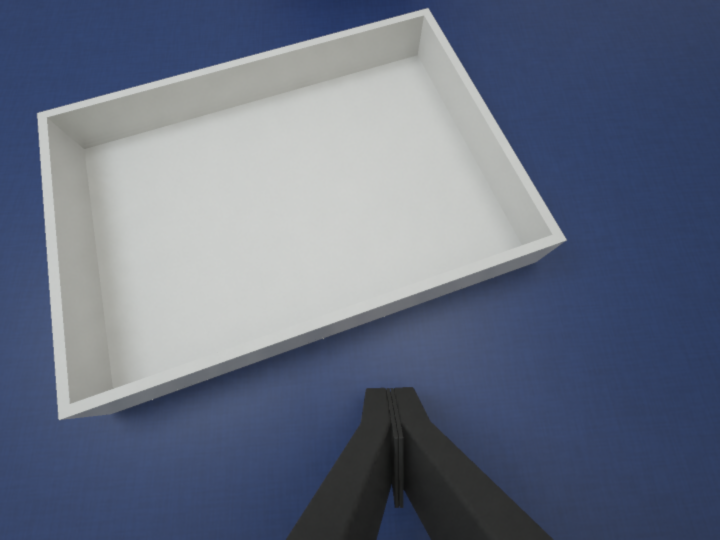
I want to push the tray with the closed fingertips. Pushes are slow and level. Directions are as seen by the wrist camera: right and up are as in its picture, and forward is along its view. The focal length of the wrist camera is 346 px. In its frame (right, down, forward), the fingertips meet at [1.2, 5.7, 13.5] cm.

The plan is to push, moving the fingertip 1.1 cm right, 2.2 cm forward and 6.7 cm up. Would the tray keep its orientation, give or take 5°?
No

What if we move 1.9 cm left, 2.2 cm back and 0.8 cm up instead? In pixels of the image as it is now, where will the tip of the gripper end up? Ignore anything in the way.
[339, 419]
